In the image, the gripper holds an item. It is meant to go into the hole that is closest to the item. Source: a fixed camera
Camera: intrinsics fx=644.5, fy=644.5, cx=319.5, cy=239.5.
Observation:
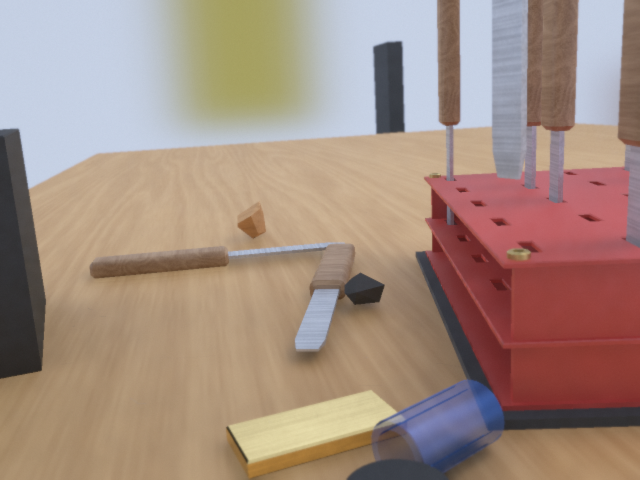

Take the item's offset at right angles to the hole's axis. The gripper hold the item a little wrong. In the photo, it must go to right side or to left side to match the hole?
Right side
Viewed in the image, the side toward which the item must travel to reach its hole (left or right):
Right
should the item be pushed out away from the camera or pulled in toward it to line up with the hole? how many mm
pushed out away from the camera, 9 mm
